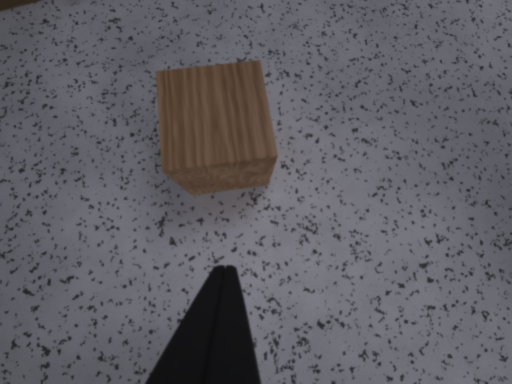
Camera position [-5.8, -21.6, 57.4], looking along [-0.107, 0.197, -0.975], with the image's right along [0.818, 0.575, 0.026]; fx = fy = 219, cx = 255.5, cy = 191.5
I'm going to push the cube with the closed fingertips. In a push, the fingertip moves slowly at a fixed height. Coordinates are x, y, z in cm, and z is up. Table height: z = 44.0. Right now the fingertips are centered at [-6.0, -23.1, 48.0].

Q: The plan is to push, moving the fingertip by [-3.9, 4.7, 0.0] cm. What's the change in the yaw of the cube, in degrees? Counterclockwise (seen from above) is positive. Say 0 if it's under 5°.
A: 0
